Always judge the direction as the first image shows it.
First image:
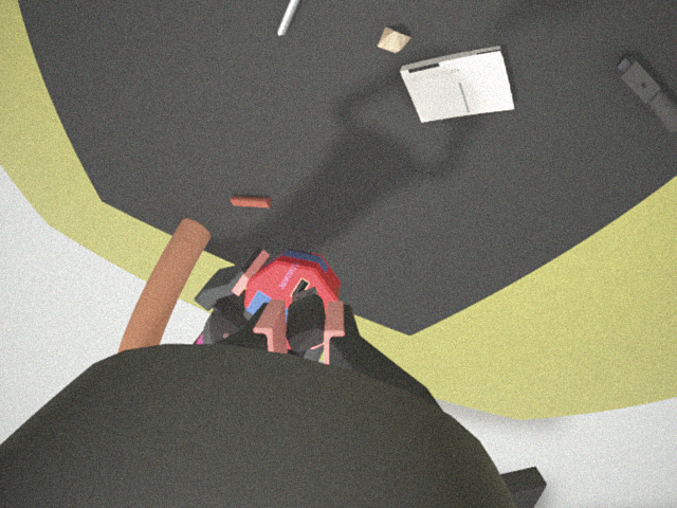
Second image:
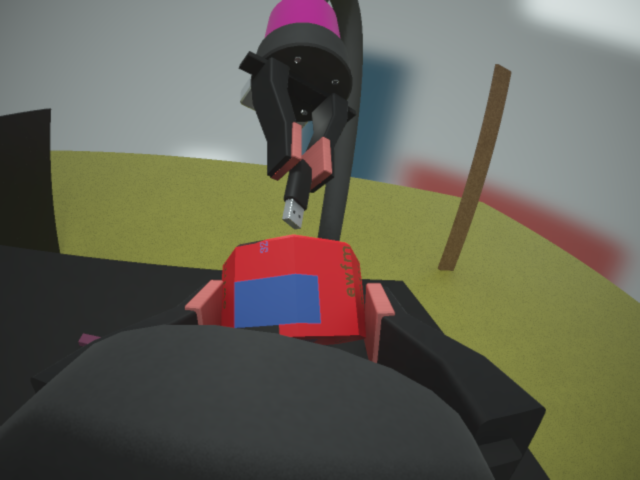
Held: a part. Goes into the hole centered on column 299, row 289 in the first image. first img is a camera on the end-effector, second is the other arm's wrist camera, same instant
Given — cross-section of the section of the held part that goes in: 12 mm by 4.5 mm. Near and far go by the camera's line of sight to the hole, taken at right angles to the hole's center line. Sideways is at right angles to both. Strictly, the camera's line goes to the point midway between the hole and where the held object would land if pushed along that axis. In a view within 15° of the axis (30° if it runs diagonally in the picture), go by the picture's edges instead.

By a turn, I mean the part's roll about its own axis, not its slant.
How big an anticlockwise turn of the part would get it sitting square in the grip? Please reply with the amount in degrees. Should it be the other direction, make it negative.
-23
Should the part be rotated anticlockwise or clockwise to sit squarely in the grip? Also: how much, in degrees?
23 degrees clockwise
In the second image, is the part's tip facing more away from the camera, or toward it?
Toward
